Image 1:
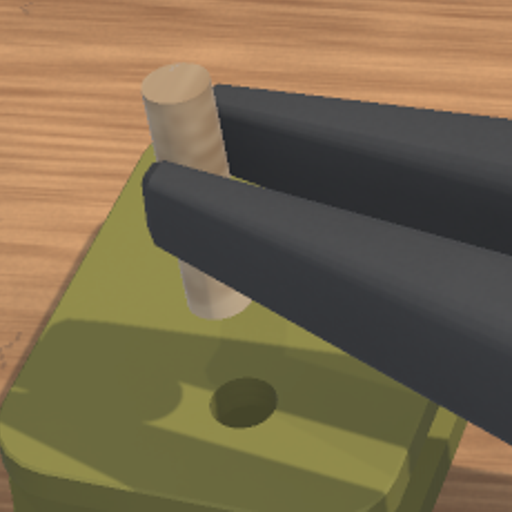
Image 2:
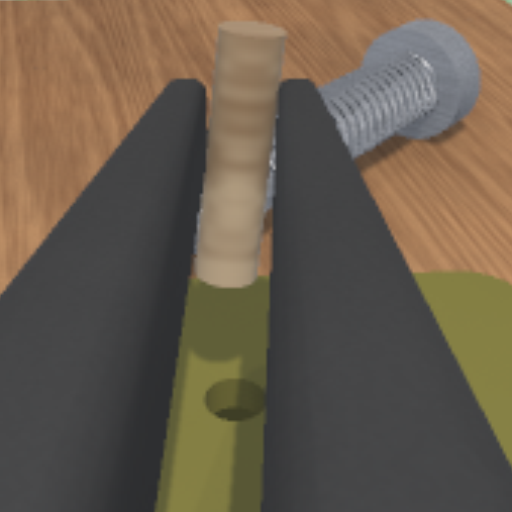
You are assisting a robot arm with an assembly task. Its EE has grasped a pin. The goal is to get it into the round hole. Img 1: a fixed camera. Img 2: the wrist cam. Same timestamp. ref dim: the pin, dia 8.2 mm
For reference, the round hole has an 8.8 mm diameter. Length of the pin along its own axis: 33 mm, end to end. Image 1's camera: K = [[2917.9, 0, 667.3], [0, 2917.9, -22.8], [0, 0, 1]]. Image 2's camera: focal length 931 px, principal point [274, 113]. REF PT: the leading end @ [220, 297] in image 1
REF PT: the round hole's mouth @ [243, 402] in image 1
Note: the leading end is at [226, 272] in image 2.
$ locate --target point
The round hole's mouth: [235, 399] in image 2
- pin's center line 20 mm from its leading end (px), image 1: [193, 170]
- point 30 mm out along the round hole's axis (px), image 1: [219, 237]
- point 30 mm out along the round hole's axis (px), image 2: [240, 213]
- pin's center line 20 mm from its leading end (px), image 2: [241, 129]
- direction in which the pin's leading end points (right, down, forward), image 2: [-0.11, 0.94, 0.31]
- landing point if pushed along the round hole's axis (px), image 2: [223, 398]
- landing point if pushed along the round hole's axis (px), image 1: [237, 412]
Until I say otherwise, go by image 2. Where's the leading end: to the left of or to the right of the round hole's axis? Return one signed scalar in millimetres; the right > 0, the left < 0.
-1.7
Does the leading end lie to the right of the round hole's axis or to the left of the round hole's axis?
left
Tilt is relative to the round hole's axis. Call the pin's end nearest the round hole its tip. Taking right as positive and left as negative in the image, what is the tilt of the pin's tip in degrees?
-4°
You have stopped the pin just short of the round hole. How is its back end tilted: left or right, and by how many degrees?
Right, 4°
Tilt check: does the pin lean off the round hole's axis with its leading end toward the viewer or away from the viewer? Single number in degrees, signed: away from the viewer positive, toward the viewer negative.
-6
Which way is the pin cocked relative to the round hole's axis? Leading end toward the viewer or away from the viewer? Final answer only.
toward
